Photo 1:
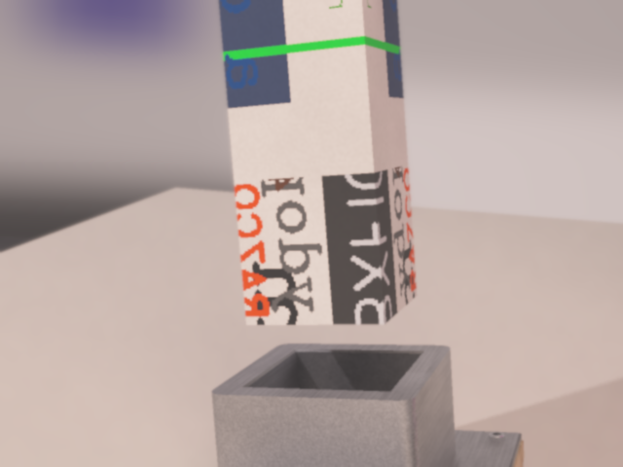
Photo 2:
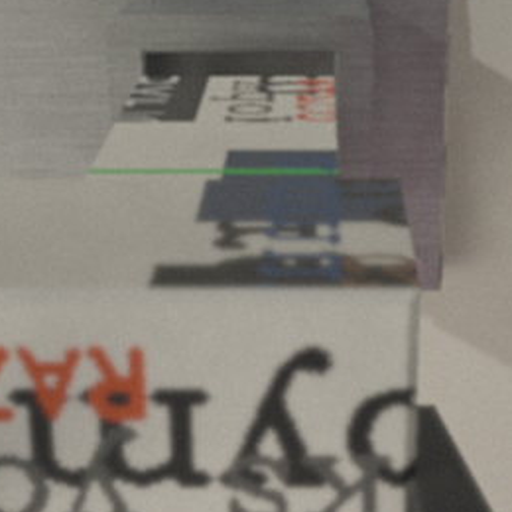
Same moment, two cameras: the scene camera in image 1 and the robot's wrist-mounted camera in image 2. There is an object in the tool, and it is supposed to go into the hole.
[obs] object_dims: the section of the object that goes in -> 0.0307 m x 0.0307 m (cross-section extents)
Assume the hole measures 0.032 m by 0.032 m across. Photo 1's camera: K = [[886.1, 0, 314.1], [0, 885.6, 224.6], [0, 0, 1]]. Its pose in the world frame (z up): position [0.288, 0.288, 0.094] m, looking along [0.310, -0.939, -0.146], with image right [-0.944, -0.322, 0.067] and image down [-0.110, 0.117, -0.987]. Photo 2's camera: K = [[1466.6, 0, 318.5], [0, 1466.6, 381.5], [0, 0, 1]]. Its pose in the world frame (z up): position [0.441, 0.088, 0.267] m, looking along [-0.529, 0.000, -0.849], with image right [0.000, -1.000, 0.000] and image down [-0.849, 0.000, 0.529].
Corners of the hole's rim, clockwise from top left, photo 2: (143, 53), (335, 53), (334, 236), (152, 236)
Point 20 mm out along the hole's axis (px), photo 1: (331, 281)
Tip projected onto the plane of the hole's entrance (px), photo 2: (242, 149)
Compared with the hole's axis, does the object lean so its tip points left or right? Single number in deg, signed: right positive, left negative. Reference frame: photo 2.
0
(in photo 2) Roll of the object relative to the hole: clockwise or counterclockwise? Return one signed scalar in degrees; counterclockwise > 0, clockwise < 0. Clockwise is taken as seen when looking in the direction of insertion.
0
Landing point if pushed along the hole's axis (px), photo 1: (339, 367)
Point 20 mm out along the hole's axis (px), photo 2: (235, 179)
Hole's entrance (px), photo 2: (241, 147)
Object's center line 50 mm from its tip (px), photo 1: (318, 86)
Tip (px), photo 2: (238, 171)
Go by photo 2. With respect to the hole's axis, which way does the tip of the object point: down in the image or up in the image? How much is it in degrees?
Down, 1°
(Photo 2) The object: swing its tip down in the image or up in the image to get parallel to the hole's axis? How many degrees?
Up, 1°
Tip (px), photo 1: (335, 309)
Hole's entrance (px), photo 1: (337, 368)
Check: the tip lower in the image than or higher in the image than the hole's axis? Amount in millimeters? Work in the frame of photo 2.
0 mm
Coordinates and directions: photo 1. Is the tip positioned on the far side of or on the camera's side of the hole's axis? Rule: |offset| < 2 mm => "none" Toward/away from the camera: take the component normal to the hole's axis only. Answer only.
none
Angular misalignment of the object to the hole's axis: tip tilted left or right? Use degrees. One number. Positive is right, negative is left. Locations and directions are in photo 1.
0
